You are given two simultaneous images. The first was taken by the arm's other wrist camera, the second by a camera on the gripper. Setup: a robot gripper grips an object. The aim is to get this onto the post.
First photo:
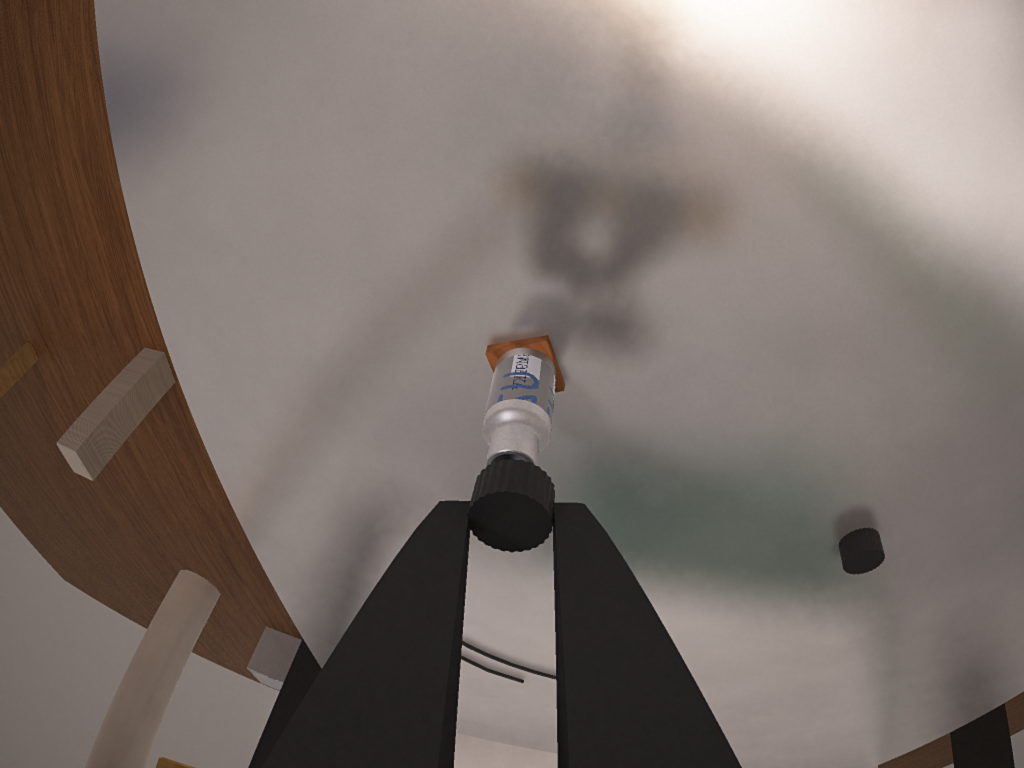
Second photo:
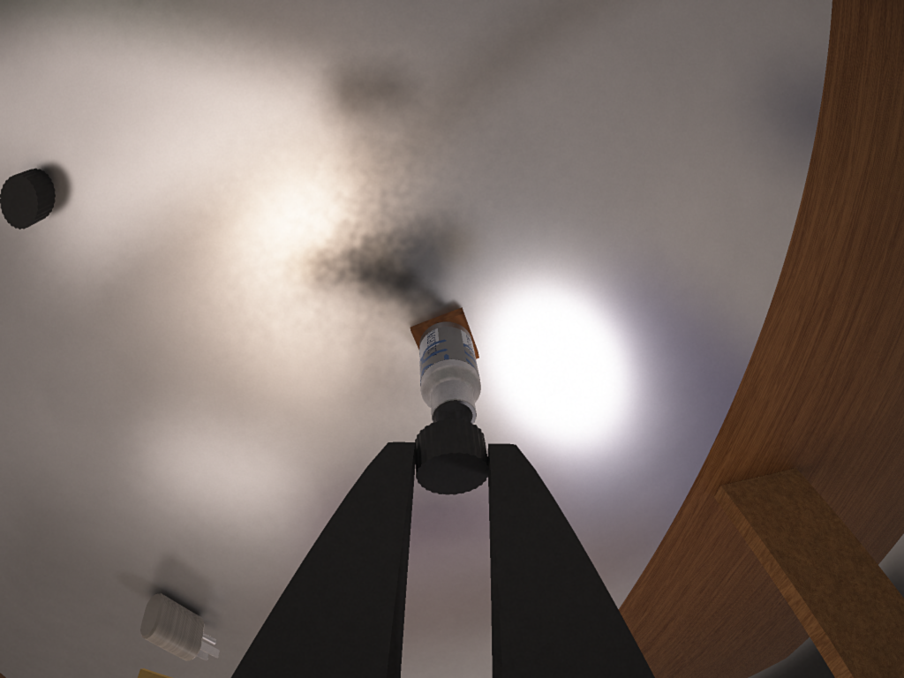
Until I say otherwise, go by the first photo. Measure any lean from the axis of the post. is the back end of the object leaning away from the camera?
no

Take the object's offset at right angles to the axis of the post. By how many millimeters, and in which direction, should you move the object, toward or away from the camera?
2.0 mm away from the camera

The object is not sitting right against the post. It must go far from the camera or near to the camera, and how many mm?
Far from the camera, by 2.0 mm.

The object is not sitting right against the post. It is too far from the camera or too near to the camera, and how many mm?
Too near to the camera, by 2.0 mm.

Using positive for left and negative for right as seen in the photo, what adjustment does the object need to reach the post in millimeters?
+1.8 mm

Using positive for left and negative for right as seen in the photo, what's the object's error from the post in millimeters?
-1.8 mm
